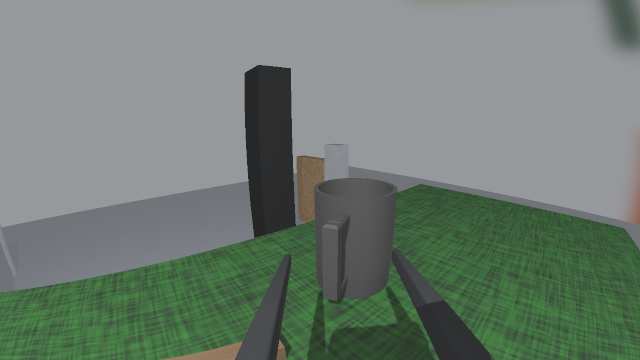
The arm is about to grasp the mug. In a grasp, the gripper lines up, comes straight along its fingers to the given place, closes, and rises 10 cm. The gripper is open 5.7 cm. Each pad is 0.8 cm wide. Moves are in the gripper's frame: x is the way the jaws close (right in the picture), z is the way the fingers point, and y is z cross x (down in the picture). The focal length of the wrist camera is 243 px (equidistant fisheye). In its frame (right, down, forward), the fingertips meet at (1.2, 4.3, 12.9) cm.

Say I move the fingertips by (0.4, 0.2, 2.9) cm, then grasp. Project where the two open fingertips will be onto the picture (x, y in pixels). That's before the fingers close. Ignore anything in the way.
(300, 238) and (384, 235)

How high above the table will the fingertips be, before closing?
8.2 cm

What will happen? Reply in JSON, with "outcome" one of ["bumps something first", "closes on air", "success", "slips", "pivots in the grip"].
{"outcome": "closes on air"}
